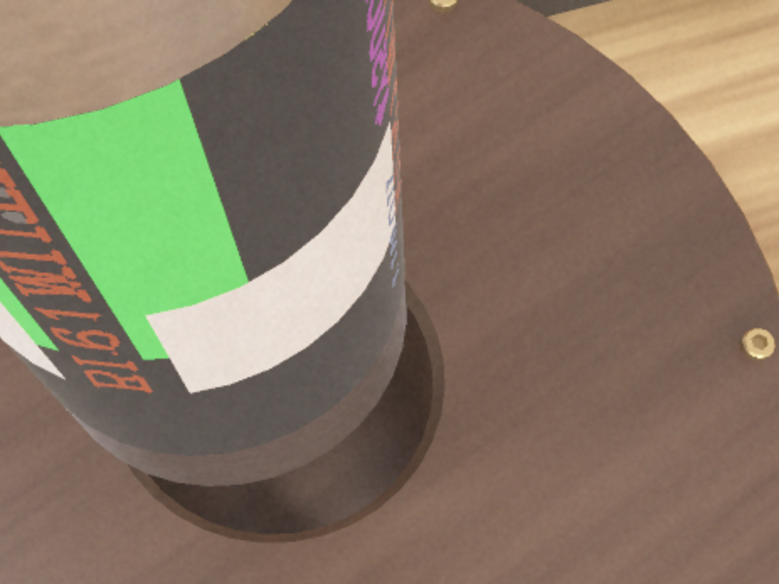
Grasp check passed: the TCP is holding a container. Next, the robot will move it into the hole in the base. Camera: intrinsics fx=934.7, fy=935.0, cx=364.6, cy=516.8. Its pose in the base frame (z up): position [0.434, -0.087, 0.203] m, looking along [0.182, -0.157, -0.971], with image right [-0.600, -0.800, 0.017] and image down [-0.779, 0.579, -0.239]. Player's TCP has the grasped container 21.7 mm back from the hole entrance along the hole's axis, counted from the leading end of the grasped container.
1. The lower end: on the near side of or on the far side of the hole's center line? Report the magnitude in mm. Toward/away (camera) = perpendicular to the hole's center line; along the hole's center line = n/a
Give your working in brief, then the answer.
Lower end at (229, 323), hole at (275, 377)
Gap along the axis ≈ 21.7 mm
Pushed straight in, it lands at (244, 376)
Its miss has a component of 7.4 px to the far side
Scale that way ≈ 5.23 px/mm
Offset = 7.4 / 5.23 = 1.4 mm
Answer: far side, 1.4 mm
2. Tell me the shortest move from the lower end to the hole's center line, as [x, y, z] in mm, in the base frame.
[-3.4, -4.3, 0.0]
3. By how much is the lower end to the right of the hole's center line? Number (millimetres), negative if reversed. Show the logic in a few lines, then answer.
Lower end at (229, 323), hole at (275, 377)
Gap along the axis ≈ 21.7 mm
Pushed straight in, it lands at (244, 376)
Its miss has a component of 29.7 px left
Scale that way ≈ 5.61 px/mm
Offset = 29.7 / 5.61 = 5.3 mm
Answer: -5.3
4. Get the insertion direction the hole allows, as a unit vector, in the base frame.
[0.00, 0.00, -1.00]
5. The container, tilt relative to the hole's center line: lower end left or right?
right
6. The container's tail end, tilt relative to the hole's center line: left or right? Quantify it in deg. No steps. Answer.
left, 4 degrees
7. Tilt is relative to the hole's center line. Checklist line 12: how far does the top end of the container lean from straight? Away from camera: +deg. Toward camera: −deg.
4°
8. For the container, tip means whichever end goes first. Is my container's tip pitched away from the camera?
No.
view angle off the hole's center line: 23 degrees
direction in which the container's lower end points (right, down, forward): [0.06, 0.29, 0.95]
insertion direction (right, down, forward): [-0.02, 0.24, 0.97]
